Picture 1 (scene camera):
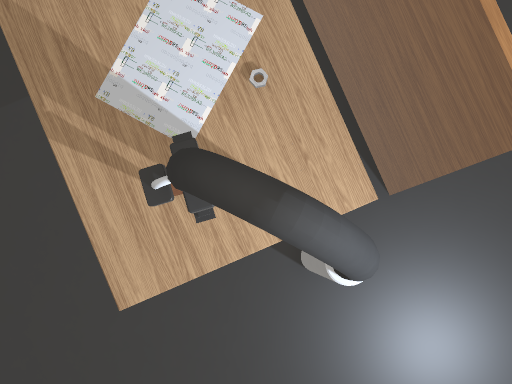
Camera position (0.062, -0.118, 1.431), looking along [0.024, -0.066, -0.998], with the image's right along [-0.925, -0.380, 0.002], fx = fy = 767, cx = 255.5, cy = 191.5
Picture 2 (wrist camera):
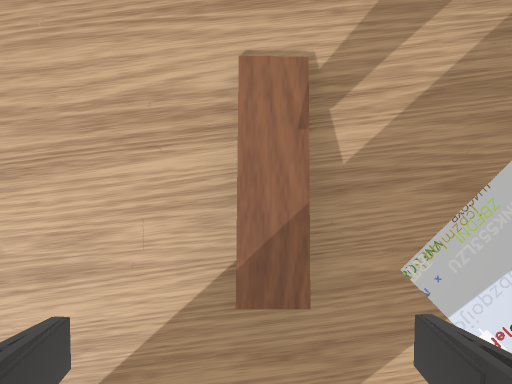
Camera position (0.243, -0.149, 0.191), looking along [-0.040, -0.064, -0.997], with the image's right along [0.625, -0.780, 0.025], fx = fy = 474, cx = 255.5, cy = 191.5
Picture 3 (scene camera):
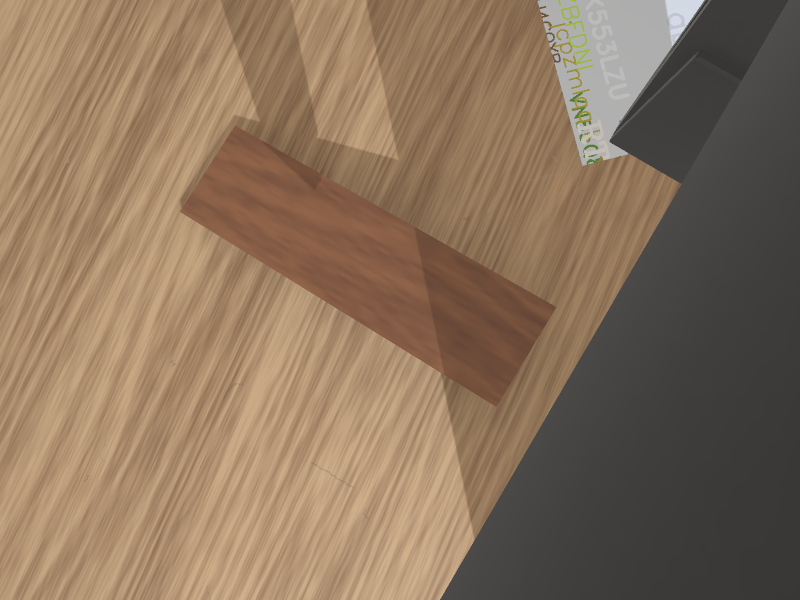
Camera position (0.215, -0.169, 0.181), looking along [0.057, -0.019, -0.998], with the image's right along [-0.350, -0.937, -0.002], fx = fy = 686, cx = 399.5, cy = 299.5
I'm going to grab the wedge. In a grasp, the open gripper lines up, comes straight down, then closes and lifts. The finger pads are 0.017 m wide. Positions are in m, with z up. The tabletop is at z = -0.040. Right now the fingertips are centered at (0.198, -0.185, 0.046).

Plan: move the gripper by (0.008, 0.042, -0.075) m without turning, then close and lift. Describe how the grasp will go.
A finger hits the wedge on the way in.

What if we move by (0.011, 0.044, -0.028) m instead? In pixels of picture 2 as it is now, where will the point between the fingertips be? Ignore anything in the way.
(169, 218)

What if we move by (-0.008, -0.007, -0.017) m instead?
(245, 350)

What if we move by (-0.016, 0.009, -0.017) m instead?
(193, 342)

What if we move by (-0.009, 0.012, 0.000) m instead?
(195, 339)
